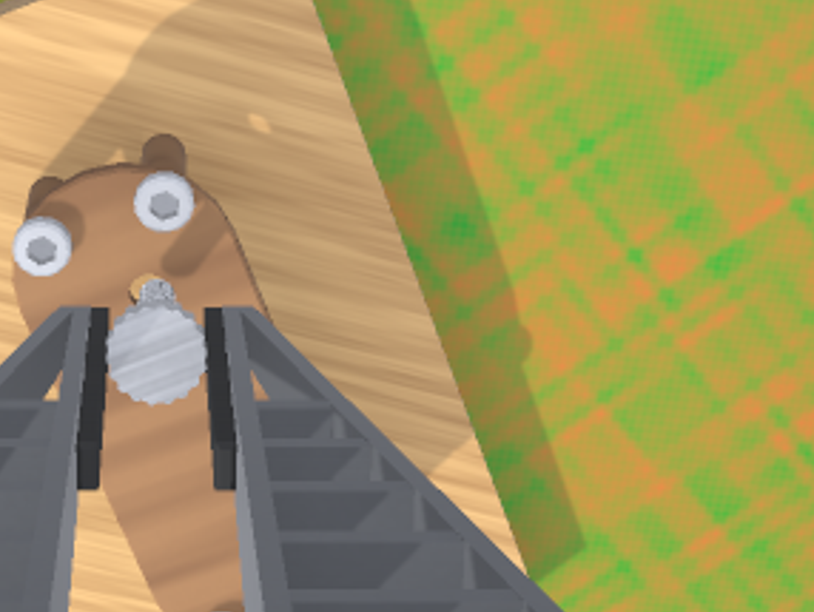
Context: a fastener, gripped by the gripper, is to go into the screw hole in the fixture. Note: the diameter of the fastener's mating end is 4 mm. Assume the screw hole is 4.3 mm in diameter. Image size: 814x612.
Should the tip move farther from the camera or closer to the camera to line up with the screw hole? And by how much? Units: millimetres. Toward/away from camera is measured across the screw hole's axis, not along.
0.6 mm farther

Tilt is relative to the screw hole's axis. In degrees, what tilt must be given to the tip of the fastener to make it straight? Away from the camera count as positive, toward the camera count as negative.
-11°

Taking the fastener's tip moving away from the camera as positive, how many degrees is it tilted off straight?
11°

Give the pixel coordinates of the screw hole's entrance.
[149, 292]

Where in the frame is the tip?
[157, 296]

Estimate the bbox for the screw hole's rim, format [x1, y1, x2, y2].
[129, 274, 168, 310]

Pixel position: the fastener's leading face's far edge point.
[157, 314]

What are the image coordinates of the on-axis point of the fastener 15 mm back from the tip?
[156, 334]

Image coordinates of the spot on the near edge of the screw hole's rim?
[149, 274]

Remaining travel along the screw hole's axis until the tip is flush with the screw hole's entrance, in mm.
2.3 mm

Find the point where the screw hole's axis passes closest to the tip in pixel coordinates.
[148, 301]

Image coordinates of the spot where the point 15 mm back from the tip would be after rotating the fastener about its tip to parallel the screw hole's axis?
[157, 361]

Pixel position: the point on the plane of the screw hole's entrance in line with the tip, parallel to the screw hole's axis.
[157, 287]
